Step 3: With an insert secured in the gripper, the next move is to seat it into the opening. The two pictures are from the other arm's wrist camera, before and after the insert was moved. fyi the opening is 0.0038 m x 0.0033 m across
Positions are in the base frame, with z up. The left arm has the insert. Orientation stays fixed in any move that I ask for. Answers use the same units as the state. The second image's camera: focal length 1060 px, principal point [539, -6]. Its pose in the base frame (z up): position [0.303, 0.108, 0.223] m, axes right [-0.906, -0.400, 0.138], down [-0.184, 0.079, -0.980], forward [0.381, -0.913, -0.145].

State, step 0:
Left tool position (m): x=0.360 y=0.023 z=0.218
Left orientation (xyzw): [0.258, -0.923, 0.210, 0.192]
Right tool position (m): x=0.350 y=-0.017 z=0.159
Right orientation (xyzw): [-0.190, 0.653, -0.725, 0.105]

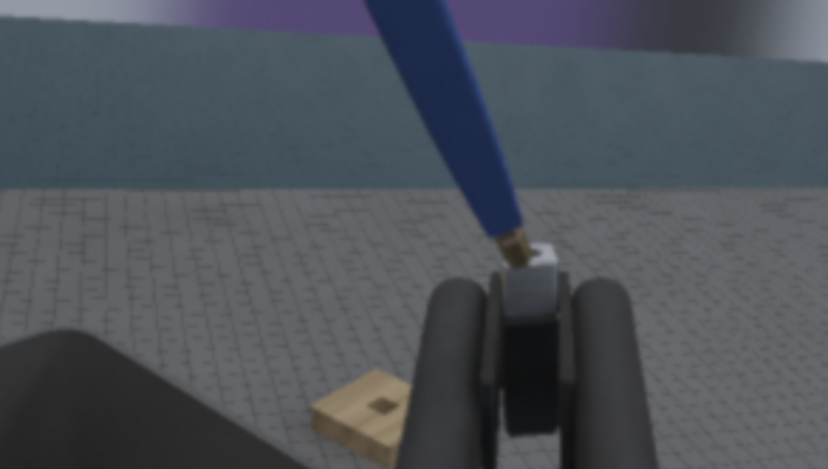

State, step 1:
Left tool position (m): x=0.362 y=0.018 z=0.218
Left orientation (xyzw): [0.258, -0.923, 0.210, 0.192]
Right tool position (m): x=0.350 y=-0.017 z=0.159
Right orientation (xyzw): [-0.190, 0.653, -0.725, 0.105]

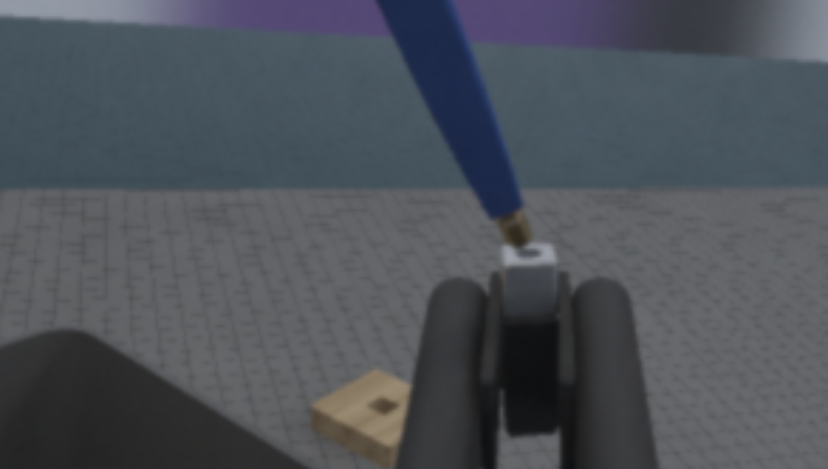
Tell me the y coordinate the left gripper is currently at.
0.018
